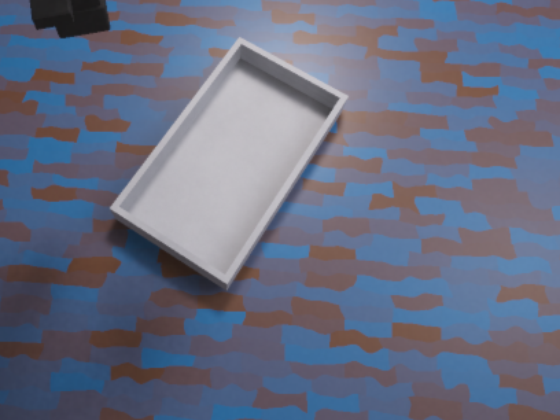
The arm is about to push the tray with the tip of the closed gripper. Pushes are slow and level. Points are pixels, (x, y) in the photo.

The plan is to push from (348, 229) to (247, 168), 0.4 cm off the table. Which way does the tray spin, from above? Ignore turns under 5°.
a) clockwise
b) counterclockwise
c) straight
c
